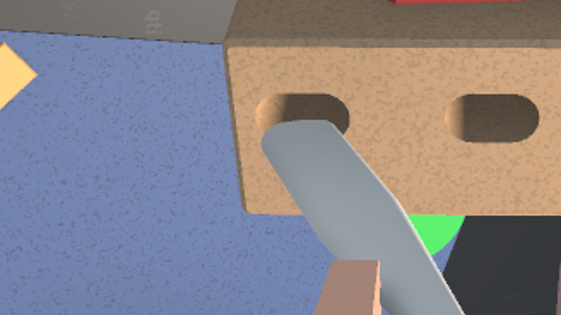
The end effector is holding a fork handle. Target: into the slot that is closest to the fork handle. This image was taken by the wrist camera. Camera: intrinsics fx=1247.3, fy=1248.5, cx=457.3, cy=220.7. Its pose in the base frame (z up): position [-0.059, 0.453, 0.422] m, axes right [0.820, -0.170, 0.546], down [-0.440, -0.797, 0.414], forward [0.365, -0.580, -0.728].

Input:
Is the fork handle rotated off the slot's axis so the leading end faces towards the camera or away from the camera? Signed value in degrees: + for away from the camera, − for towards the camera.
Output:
18
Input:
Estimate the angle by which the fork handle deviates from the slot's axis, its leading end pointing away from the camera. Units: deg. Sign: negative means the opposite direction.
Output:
18
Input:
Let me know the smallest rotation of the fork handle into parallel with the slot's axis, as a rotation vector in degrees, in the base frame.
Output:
[8, -22, 5]
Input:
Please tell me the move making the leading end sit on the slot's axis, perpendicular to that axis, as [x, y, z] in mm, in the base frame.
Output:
[-1.1, -5.4, -0.8]
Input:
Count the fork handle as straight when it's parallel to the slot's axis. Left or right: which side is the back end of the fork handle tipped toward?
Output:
Right
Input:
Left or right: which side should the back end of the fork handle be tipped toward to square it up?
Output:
Left
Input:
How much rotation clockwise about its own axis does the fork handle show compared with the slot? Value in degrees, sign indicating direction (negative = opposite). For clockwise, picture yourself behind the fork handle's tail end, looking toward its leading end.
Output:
0
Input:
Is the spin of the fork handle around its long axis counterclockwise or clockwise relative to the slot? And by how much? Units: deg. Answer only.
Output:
0°
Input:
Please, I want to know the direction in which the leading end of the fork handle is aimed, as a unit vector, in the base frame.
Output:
[0.20, -0.16, -0.97]
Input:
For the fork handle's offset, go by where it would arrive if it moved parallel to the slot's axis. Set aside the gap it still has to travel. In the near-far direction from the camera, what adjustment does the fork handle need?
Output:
Move it farther from the camera.
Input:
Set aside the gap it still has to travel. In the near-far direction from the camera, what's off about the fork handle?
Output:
It's too near the camera.
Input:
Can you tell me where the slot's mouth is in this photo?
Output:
(302, 117)
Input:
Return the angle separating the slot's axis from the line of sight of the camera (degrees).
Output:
32°
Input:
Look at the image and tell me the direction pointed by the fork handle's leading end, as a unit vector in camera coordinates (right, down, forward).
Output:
[-0.34, -0.36, 0.87]
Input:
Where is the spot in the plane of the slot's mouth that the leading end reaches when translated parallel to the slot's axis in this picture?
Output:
(302, 86)
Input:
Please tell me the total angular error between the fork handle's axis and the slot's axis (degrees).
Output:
24°
